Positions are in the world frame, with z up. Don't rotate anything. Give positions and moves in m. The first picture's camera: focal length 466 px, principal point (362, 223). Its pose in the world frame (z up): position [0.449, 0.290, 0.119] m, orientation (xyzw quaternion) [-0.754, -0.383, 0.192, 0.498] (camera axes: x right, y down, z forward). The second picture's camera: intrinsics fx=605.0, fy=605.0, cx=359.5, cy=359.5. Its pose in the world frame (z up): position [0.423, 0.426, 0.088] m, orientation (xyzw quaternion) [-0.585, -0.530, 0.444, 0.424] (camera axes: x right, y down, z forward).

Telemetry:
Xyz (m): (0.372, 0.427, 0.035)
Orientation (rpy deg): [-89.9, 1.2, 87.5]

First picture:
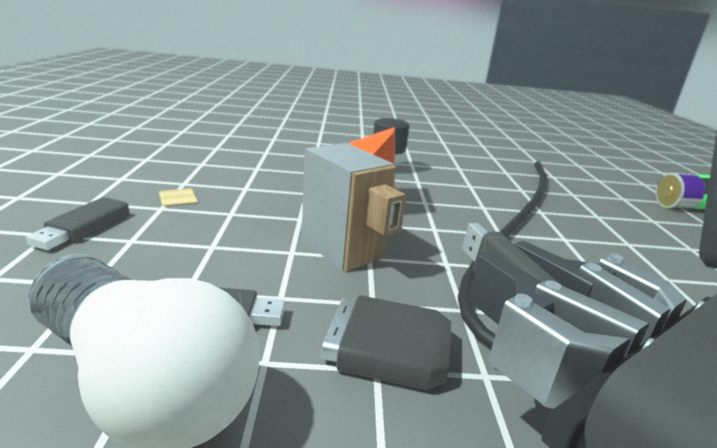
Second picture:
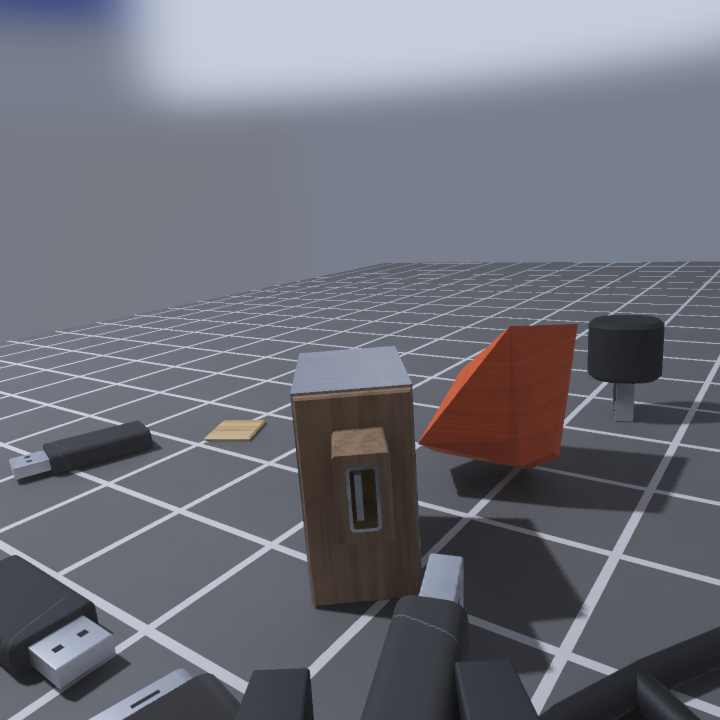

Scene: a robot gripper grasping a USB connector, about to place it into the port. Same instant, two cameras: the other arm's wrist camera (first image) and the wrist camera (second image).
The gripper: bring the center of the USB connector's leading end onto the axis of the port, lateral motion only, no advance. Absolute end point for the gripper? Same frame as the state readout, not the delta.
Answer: (0.372, 0.417, 0.032)
